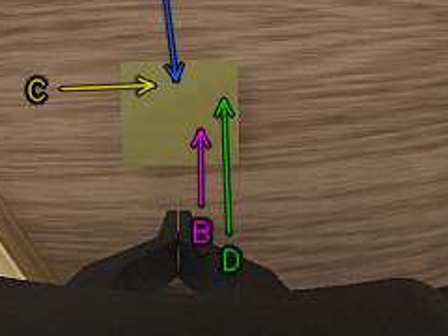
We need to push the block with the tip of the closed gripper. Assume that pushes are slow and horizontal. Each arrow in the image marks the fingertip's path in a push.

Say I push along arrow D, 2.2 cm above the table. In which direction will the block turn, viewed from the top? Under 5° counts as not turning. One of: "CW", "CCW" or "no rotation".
CCW
